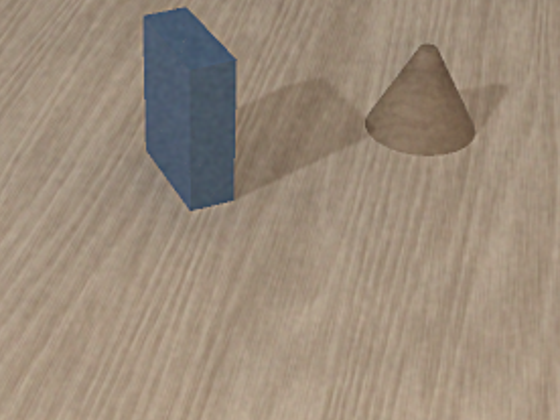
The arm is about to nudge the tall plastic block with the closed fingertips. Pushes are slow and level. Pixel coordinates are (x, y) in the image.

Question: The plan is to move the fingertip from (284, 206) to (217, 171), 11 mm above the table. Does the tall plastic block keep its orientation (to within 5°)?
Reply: Yes
